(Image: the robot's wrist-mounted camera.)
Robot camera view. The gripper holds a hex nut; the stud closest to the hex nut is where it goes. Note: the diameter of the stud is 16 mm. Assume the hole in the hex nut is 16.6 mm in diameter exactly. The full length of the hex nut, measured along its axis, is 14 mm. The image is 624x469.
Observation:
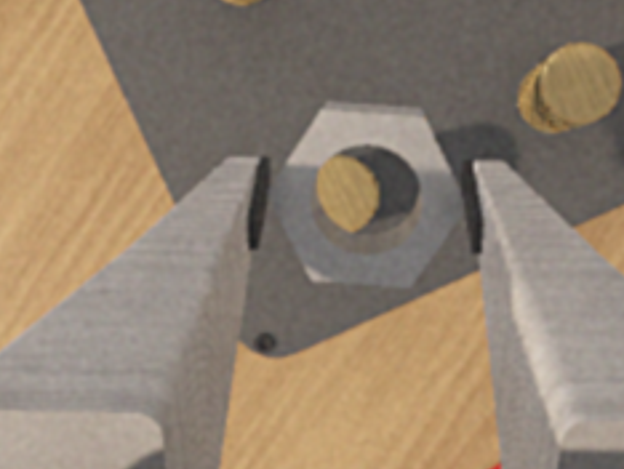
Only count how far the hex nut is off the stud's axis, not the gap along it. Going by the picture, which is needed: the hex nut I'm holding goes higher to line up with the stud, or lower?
lower
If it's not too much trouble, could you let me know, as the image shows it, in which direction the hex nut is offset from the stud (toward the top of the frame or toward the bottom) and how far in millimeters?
Toward the top of the frame, 2 mm
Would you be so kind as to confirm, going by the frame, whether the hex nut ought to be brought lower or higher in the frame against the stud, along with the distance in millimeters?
Lower, 2 mm
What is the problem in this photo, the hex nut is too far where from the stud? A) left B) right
B
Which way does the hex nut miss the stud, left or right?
right
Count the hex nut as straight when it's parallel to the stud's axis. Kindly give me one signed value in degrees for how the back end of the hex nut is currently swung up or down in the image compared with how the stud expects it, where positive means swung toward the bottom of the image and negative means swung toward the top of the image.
+10°
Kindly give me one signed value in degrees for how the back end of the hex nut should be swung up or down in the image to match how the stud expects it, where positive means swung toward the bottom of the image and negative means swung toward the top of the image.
-10°
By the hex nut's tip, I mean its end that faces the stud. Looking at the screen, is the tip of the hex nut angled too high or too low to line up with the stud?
Too high
